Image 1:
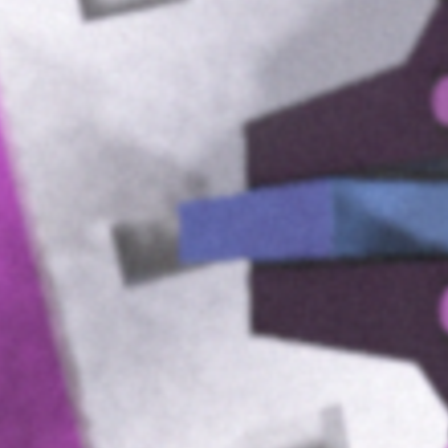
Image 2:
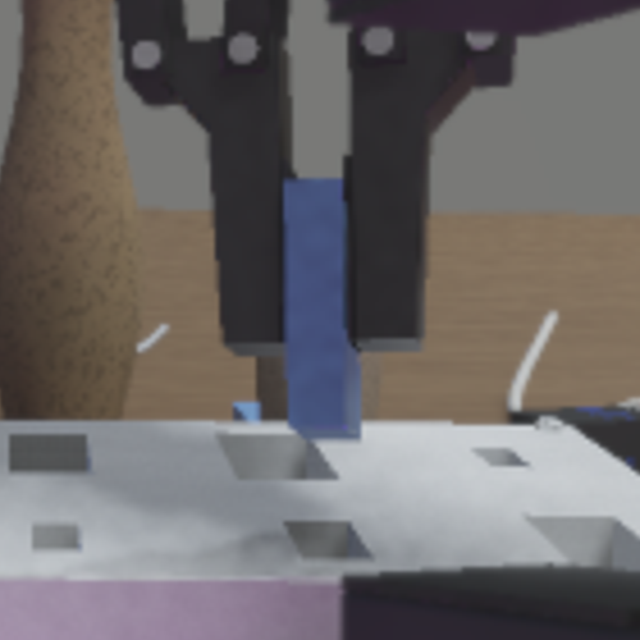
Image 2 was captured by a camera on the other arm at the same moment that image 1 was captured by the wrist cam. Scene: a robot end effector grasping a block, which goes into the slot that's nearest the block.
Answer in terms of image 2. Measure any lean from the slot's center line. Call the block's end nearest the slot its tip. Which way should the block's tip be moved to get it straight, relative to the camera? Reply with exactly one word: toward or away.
away

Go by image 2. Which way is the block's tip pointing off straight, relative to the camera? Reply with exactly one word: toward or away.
toward

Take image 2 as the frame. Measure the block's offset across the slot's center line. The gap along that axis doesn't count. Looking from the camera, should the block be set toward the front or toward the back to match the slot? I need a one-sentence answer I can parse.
It should be set toward the front.

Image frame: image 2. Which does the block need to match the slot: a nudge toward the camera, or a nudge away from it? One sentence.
It needs a nudge toward the camera.

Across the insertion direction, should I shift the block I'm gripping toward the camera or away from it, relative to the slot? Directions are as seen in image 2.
I should shift it toward the camera.

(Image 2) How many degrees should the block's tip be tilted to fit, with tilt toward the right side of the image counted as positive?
-2.6°

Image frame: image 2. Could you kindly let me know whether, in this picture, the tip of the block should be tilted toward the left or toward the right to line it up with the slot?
The tip should be tilted toward the left.
